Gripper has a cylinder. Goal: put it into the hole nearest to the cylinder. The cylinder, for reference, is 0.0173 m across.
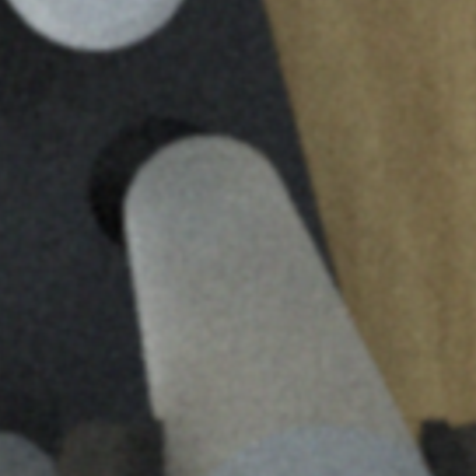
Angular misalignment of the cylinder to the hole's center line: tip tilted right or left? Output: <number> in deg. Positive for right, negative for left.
+1
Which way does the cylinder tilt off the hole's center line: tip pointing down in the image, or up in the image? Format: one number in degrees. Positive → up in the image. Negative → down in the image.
+4
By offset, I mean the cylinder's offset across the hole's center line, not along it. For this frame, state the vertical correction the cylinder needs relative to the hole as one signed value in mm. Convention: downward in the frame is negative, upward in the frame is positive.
-3.5 mm
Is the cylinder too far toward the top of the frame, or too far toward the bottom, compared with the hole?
Too far toward the top
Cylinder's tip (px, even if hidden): [204, 209]
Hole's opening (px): [160, 189]
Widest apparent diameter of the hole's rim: 146 px
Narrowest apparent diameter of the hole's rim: 141 px
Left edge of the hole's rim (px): [87, 191]
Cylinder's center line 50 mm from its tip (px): [273, 422]
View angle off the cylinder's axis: 19 deg
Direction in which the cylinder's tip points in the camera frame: [-0.09, -0.41, 0.91]
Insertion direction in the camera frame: [-0.11, -0.33, 0.94]
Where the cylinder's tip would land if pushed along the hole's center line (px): [181, 161]
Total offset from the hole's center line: 4.3 mm
